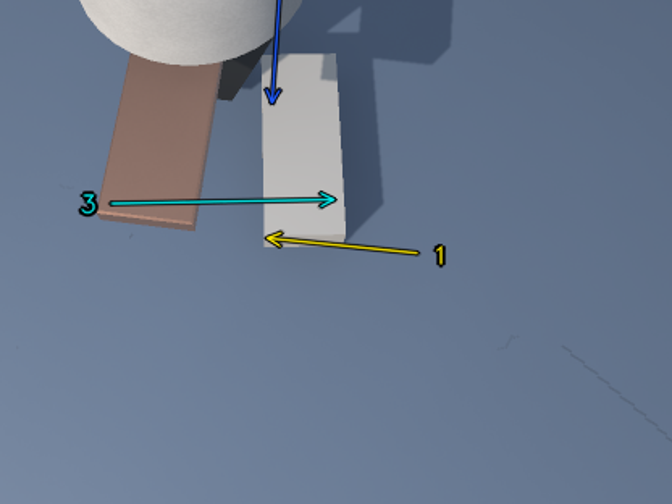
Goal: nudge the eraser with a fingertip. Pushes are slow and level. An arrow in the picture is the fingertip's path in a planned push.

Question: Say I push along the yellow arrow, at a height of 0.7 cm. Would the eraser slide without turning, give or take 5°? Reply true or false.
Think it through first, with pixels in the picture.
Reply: The push goes from [417, 253] to [267, 238].
In the picture, it goes mostly left.
The center of mass is at [300, 148].
The push's line passes below the center of mass.
Pushing left, below the center of mass, turns it clockwise.
Answer: false
